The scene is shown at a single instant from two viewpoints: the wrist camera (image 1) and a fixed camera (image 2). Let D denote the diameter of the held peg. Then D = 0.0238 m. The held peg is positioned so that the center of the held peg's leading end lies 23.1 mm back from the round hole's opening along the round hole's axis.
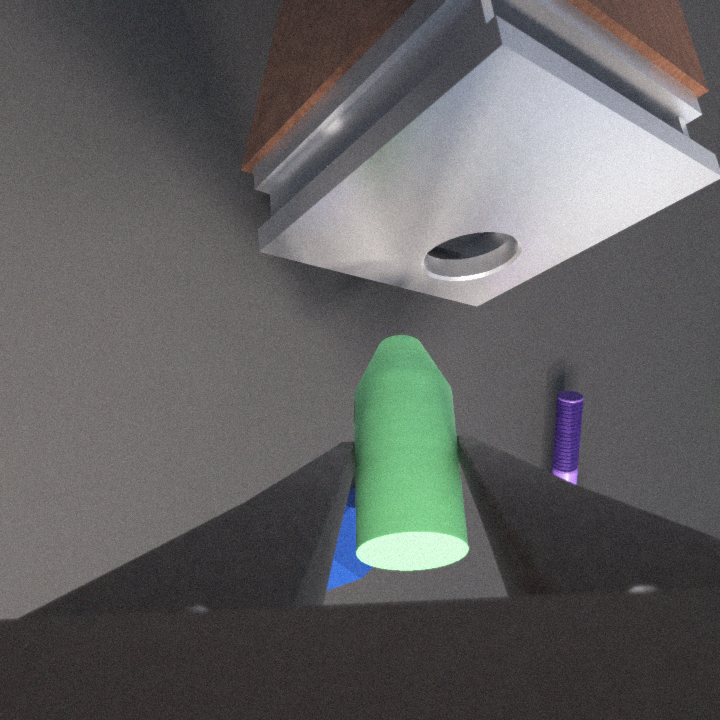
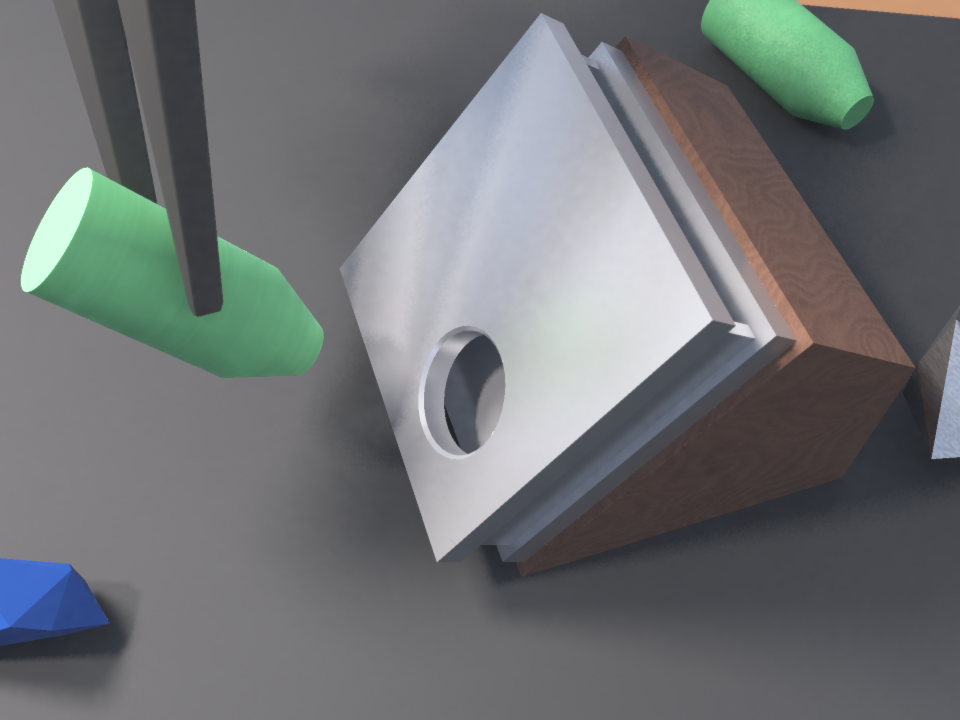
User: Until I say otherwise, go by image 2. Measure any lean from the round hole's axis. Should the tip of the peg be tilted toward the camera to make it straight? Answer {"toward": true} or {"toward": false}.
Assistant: {"toward": false}

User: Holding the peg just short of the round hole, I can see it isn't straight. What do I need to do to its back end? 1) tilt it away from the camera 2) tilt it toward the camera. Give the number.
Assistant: 2

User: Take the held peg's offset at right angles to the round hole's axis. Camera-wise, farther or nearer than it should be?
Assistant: Farther

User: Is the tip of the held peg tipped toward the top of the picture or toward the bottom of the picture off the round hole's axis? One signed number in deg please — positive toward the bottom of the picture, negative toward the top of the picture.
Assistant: 15

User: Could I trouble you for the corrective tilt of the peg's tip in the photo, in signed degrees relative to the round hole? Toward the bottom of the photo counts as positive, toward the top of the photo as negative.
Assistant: -15°

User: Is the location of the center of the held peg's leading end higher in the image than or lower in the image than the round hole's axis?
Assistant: Higher

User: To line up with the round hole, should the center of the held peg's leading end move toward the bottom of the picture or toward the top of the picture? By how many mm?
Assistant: 4.0 mm down
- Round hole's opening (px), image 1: [471, 258]
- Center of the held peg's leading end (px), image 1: [399, 348]
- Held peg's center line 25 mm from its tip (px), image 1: [405, 435]
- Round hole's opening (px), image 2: [459, 392]
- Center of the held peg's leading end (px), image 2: [306, 349]
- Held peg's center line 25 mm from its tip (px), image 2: [198, 297]
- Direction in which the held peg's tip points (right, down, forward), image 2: [0.71, 0.39, 0.58]
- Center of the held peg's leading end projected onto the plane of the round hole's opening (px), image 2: [398, 363]
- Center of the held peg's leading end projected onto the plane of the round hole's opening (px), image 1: [388, 266]

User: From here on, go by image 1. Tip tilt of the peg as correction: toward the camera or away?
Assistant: As correction, the tip should be tilted 15° toward the camera.

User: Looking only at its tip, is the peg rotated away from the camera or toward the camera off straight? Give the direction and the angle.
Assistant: Away from the camera, 15°

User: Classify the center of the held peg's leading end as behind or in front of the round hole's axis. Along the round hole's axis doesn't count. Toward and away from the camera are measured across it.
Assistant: In front

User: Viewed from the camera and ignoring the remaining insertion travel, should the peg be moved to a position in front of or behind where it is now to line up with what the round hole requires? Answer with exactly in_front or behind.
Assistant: behind

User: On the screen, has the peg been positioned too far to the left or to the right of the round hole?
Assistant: It has been positioned too far to the left.
